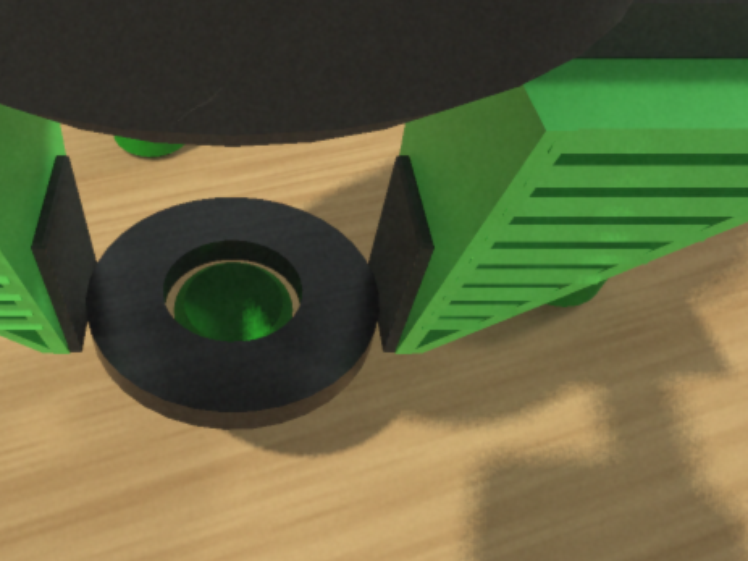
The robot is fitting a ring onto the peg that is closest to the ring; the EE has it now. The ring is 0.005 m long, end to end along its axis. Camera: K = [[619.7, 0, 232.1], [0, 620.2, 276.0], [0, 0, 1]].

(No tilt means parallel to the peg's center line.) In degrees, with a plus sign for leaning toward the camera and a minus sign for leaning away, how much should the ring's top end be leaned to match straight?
+6°
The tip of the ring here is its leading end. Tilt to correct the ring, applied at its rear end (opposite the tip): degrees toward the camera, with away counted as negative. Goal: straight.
6°
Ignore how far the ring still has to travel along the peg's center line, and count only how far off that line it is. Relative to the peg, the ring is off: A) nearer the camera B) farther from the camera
A
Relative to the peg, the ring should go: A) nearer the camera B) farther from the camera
B
